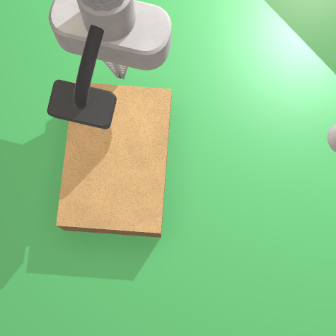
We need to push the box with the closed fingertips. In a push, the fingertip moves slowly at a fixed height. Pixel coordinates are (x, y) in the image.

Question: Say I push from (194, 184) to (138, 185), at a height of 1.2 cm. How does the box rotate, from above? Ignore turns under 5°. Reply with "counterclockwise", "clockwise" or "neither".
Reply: clockwise
